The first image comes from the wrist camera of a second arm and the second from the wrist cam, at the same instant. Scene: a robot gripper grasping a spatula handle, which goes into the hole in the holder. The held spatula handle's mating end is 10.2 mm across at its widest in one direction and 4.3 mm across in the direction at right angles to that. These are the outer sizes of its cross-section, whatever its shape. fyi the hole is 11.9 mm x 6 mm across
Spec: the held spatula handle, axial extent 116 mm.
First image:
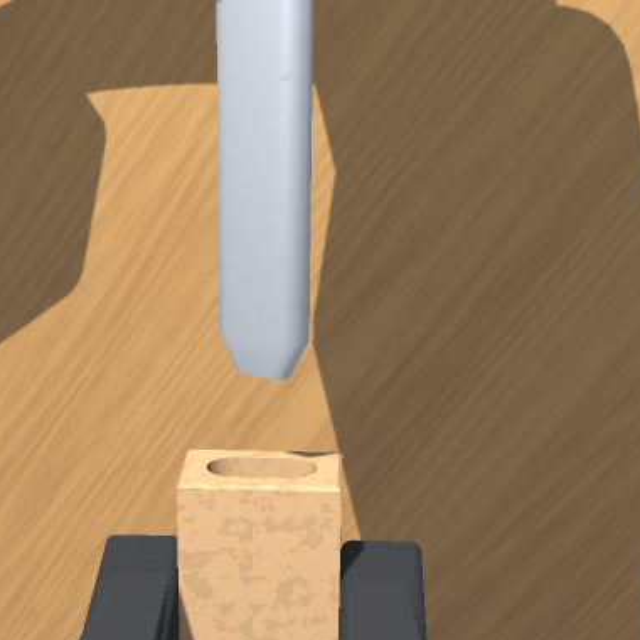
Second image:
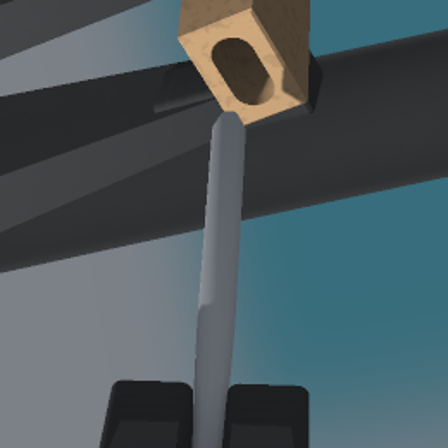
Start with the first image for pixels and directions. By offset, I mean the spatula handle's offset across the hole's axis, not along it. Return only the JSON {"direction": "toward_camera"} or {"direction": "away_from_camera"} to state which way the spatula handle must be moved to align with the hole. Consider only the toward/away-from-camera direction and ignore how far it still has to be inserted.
{"direction": "away_from_camera"}
